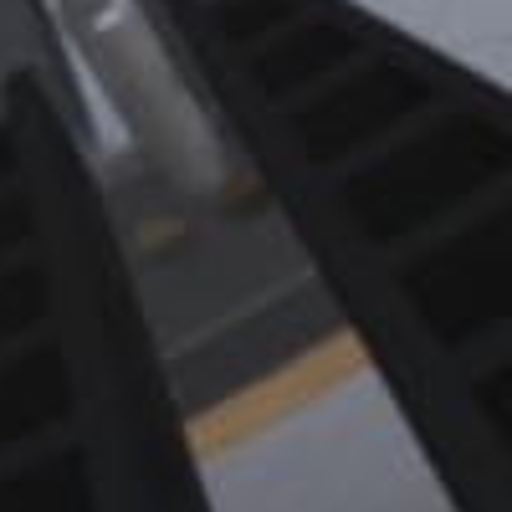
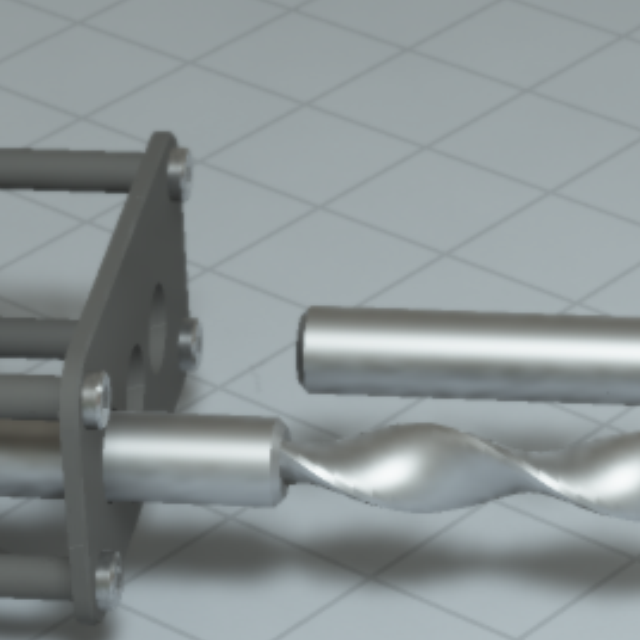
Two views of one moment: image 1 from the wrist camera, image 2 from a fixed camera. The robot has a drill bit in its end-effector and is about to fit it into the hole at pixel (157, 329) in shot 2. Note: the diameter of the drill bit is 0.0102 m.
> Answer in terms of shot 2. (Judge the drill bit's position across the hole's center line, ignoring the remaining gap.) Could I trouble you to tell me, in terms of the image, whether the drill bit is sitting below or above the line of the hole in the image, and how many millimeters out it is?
Below, 2 mm
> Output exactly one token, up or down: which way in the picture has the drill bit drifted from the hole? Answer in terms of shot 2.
down
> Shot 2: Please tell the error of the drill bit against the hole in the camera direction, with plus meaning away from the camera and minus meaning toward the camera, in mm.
-10 mm
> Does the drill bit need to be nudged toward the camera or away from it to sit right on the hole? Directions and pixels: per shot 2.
Away from it
